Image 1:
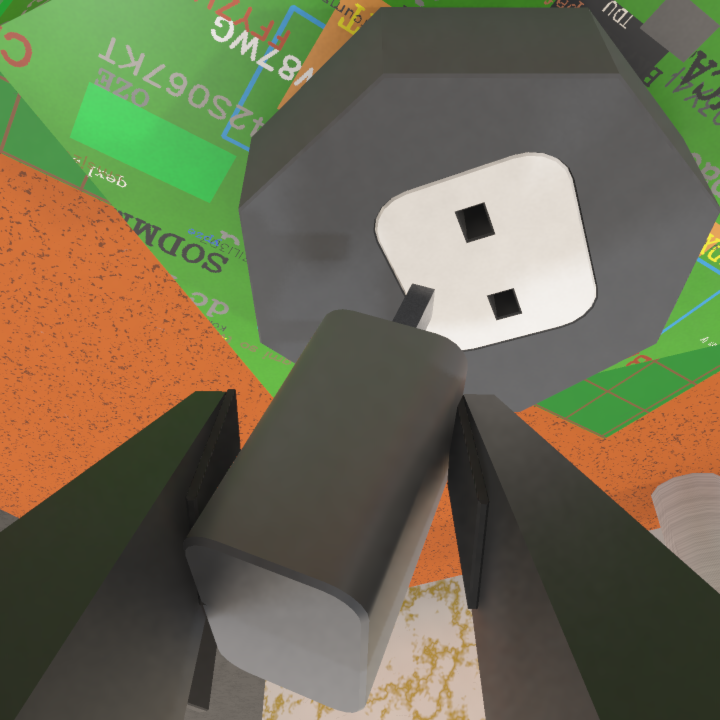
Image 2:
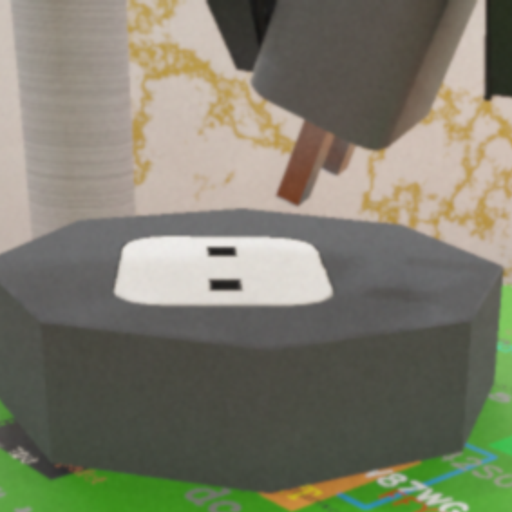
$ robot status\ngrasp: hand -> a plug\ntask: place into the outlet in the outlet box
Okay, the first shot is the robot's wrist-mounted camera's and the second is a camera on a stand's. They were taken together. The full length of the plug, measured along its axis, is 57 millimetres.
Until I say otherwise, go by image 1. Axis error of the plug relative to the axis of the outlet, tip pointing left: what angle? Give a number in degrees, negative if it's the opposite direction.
-20.3
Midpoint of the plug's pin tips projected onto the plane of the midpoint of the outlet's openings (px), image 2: x=311, y=268
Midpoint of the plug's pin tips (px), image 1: x=418, y=344
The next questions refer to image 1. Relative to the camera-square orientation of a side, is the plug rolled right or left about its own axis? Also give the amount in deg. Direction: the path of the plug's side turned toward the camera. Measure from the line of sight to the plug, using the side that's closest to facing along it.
13.7° left
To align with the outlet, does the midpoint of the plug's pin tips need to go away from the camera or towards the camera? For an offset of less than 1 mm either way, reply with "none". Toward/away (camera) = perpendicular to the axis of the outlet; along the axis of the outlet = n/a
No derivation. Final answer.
Towards
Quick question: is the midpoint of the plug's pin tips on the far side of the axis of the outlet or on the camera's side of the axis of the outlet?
Far side
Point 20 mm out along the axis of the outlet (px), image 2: x=222, y=150
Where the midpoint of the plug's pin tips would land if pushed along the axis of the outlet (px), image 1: x=414, y=287
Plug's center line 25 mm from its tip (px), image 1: x=369, y=449
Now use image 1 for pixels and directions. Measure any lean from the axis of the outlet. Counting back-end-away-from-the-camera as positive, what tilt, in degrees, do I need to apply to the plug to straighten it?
7.4 degrees
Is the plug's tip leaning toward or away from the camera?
It's leaning away from the camera.
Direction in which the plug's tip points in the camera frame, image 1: [0.36, -0.67, 0.64]
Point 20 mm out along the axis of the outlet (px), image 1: x=505, y=345
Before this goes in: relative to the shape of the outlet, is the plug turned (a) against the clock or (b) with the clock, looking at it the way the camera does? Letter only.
b
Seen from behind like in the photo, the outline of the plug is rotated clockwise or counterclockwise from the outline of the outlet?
clockwise
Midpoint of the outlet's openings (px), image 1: x=490, y=266
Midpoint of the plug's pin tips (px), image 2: x=312, y=183
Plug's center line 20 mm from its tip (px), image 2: x=355, y=74
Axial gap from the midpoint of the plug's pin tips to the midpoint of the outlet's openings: 14.8 mm
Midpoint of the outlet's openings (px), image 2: x=223, y=267
